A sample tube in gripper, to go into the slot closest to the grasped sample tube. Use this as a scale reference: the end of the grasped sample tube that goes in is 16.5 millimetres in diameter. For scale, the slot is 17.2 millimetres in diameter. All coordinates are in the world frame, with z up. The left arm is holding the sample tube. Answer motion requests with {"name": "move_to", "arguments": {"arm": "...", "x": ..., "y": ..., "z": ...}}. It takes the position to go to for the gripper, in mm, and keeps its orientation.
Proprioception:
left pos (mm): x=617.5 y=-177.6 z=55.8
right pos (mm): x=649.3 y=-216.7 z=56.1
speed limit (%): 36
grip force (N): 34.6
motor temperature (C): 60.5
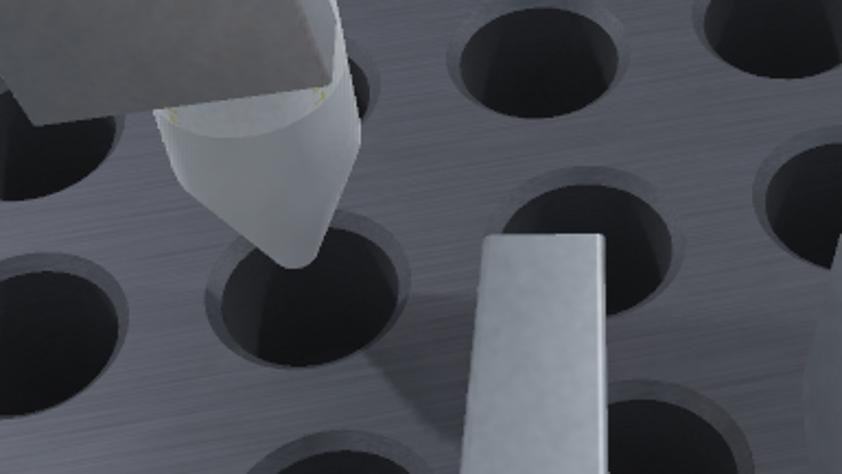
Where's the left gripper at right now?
x=617.5 y=-177.6 z=55.8
